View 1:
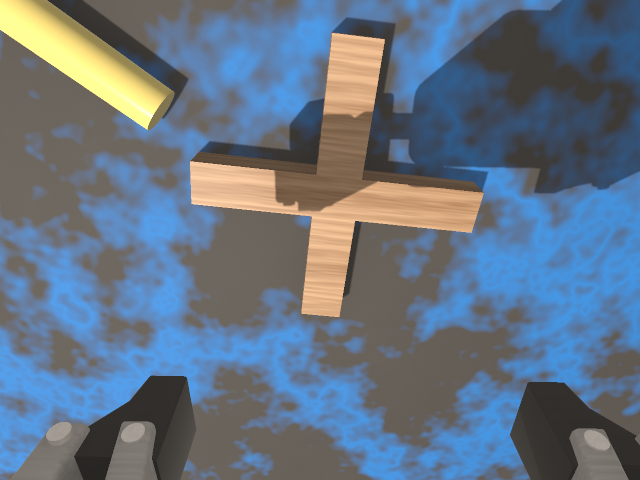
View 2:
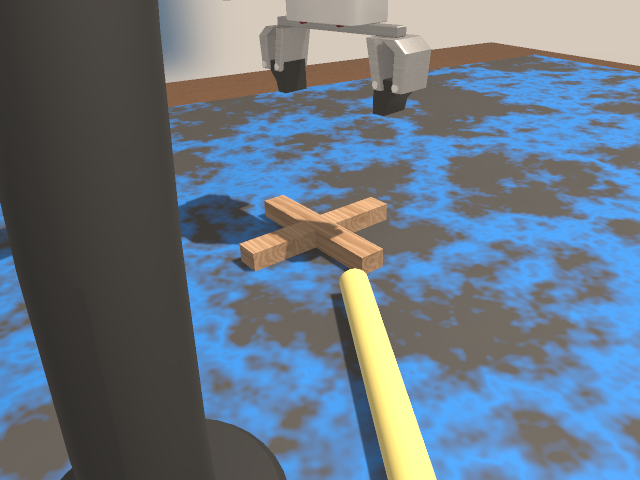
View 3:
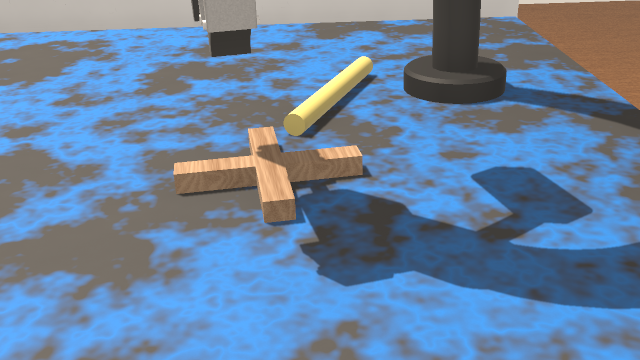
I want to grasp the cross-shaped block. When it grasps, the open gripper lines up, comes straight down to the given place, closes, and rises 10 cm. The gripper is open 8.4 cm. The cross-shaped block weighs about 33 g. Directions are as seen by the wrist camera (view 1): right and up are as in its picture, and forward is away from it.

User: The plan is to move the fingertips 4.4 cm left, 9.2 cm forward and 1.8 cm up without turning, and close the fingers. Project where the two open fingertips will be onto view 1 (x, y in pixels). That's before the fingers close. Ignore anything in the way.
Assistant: [160, 291] and [335, 294]

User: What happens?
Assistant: A finger hits the cross-shaped block on the way in.

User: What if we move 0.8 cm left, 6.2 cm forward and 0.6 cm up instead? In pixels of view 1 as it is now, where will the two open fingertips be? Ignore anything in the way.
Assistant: [218, 330] and [424, 333]

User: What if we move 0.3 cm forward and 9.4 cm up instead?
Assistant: [195, 44] and [512, 49]

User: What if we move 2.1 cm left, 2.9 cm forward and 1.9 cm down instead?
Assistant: [156, 426] and [412, 430]
